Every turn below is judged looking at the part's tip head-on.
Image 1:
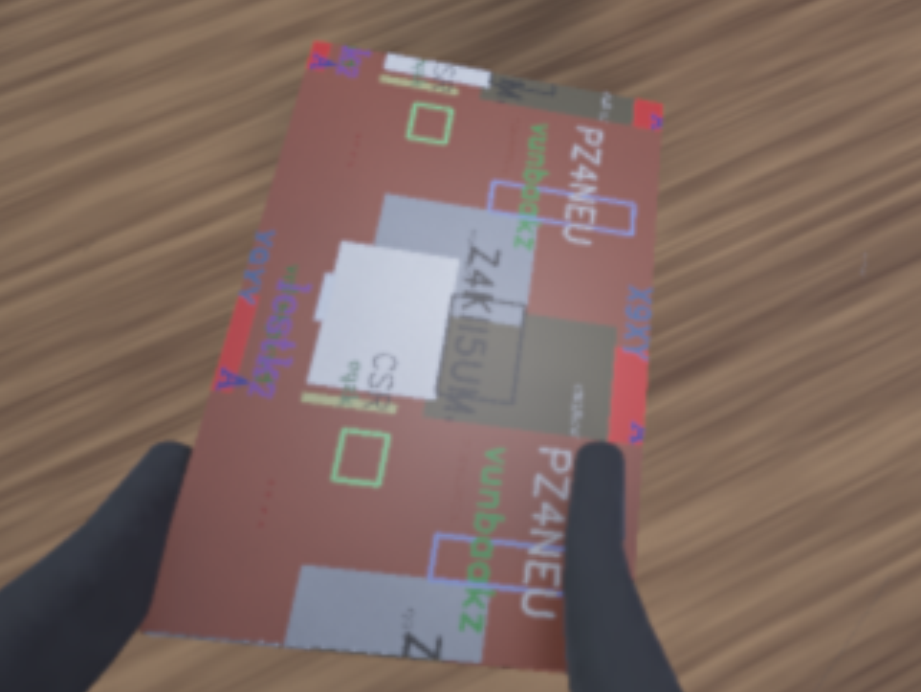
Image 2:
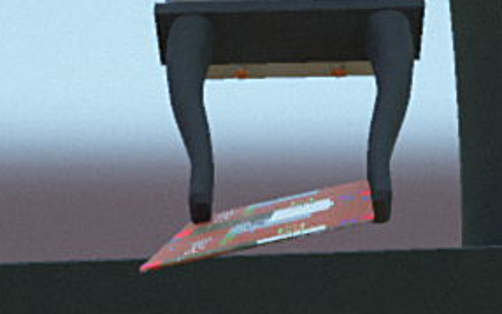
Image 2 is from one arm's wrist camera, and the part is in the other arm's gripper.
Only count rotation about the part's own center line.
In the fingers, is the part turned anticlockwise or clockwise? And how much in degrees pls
Anticlockwise, 12 deg
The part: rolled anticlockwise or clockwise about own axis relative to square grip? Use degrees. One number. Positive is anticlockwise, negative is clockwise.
12
